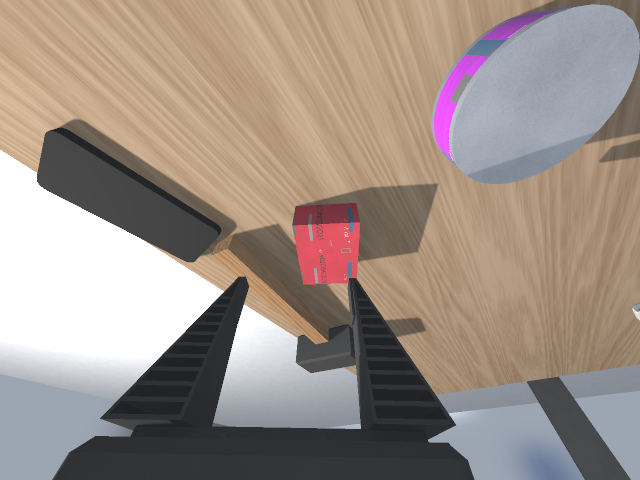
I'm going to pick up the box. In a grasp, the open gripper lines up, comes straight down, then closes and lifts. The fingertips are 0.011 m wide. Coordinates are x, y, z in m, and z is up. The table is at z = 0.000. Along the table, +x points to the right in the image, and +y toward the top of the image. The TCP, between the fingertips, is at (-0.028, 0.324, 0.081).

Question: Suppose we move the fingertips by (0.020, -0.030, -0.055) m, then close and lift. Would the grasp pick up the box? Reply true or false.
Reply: true

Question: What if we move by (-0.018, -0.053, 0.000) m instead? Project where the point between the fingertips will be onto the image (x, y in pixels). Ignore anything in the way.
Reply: (280, 321)

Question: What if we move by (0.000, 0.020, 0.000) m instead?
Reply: (295, 262)

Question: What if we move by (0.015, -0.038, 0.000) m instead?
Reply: (320, 312)

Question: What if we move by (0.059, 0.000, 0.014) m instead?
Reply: (389, 301)
